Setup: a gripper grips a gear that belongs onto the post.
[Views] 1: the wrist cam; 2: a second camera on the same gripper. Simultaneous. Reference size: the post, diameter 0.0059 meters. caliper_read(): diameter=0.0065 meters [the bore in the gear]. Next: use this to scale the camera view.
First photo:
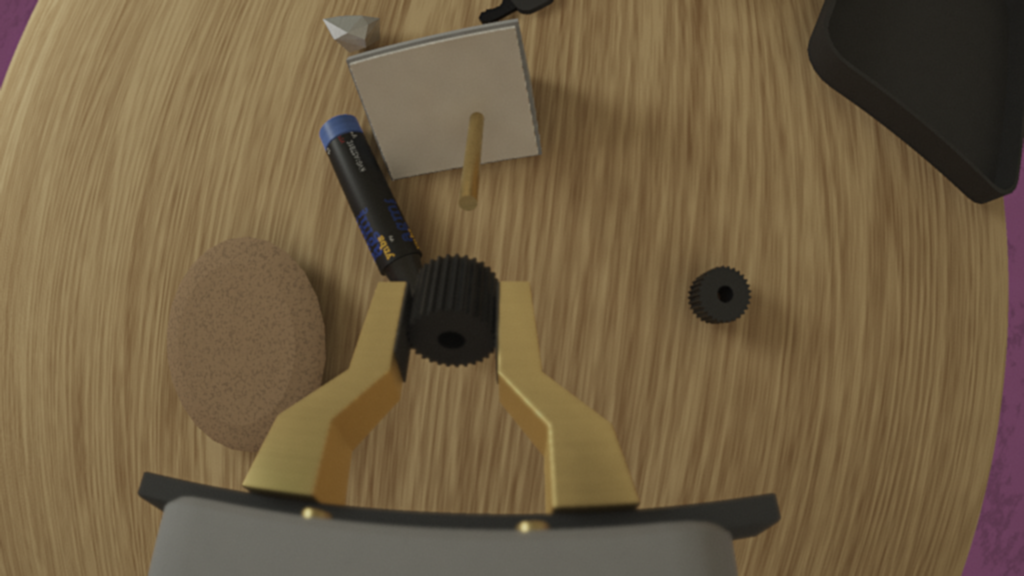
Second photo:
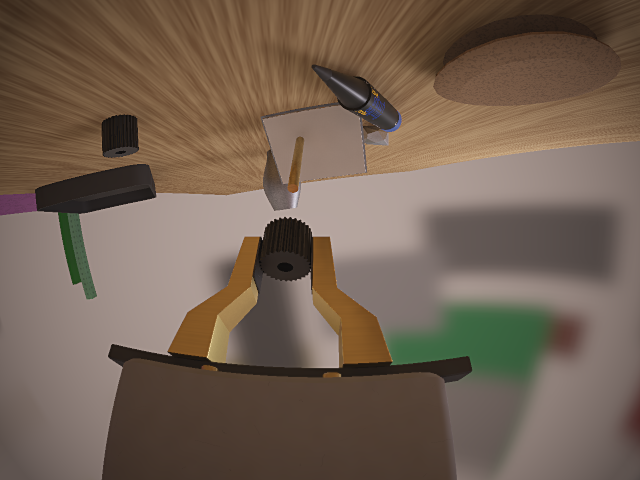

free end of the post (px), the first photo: (467, 203)
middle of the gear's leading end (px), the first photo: (457, 285)
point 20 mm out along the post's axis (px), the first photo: (463, 247)
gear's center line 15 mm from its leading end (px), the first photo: (452, 330)
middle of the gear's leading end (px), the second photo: (288, 233)
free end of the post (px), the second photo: (292, 188)
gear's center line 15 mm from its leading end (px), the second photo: (285, 261)
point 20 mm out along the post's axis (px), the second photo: (289, 213)
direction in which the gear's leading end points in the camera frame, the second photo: [0.00, -0.76, 0.65]
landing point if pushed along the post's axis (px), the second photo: (294, 187)
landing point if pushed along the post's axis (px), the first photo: (465, 204)
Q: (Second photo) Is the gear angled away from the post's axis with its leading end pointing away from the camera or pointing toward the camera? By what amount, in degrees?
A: toward, 2°
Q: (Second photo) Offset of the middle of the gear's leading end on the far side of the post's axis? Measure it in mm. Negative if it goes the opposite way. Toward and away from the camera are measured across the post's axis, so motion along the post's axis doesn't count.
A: -0.6
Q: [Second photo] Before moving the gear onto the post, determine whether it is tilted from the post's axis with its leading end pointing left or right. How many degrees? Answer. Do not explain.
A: left, 1°
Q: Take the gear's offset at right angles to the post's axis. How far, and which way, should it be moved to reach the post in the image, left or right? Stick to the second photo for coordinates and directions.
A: 0.6 mm left
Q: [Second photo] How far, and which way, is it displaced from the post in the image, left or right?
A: 0.6 mm right
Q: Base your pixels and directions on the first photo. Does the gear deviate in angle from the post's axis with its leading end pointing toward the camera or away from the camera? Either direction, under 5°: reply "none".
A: none
